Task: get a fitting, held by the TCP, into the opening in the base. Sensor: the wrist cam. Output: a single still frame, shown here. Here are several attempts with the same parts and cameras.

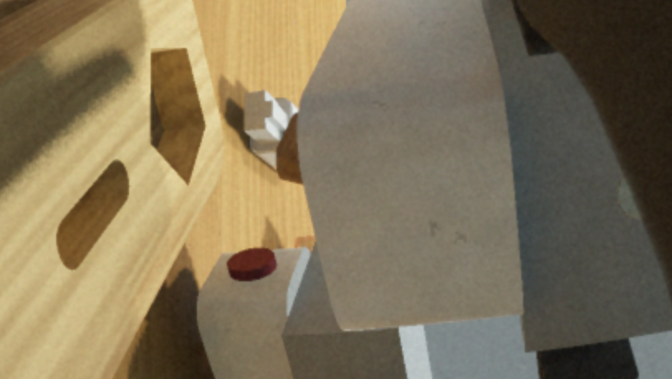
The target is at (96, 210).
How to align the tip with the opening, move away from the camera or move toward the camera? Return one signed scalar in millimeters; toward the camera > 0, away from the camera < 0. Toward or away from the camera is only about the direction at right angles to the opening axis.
+15.7

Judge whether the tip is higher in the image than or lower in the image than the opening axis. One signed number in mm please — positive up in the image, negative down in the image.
+6.4

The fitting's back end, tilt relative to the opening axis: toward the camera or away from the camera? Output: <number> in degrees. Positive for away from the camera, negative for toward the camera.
0

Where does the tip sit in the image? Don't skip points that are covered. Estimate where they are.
(288, 144)

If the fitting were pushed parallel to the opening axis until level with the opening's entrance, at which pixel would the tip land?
(146, 158)

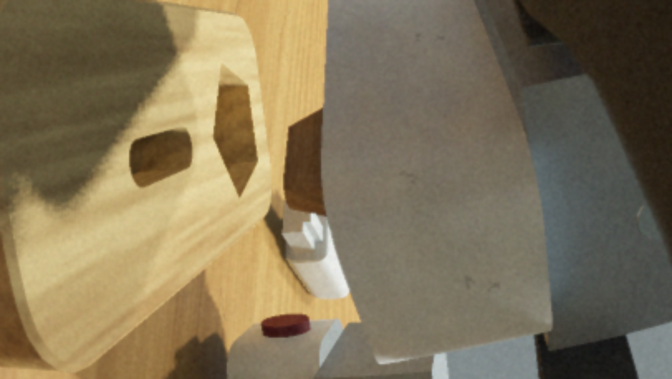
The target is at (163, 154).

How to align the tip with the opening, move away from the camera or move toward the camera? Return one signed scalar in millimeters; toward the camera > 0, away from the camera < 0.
+3.6

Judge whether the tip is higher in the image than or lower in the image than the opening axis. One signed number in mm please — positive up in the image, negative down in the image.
-3.0

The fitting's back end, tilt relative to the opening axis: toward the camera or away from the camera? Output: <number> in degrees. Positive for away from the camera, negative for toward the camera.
+3

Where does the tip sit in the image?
(290, 165)

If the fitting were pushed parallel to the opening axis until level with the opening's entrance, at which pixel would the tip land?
(177, 175)

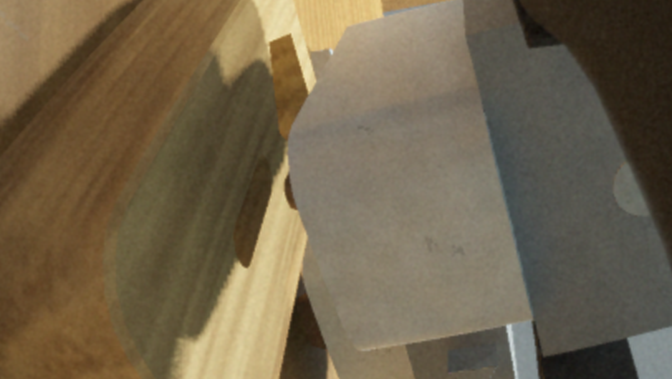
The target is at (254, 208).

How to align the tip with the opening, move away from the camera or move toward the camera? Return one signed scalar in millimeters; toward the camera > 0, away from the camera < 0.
+5.4

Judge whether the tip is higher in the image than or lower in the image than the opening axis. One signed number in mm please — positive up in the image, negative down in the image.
+3.7

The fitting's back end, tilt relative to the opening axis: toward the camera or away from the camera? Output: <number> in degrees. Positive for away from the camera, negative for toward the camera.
-2

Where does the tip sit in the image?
(298, 174)

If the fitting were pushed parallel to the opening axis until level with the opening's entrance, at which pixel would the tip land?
(263, 179)
